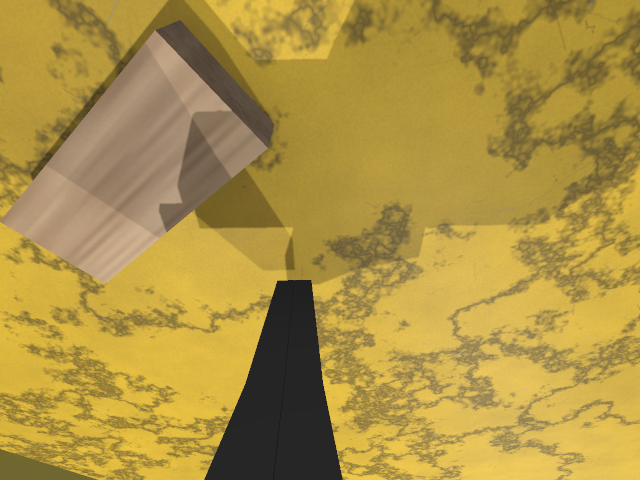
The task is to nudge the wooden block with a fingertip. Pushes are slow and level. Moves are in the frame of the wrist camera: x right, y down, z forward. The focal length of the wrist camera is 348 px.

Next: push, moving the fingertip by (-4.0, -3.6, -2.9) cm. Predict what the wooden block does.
It slides along with almost no turn.

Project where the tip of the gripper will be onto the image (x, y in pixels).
(155, 186)

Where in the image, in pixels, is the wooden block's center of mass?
(136, 173)

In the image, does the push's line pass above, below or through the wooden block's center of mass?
Through it

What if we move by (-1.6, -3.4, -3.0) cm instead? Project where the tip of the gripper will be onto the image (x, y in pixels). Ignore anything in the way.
(234, 192)

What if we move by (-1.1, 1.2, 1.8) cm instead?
(273, 313)
